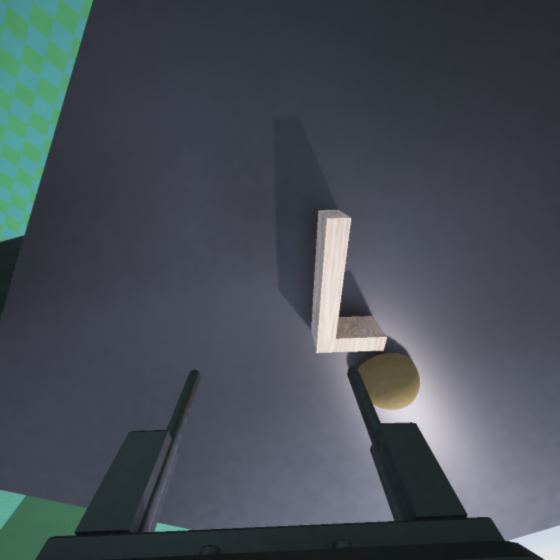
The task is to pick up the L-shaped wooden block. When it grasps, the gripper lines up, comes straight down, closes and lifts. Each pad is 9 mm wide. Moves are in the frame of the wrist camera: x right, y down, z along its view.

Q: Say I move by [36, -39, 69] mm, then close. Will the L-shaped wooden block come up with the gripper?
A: Yes
